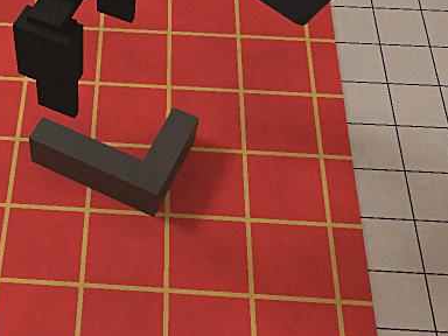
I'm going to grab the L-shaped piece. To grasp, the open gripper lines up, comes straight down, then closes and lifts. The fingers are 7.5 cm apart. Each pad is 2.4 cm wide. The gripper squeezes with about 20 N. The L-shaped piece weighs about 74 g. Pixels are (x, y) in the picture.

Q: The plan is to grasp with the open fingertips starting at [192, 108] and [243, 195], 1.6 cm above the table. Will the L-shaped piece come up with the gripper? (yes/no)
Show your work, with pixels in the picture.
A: Way in: clear.
The fingers overlap it by 1.4 cm from their tips.
They only catch its edge, so the first finger pushes it aside.
Answer: no
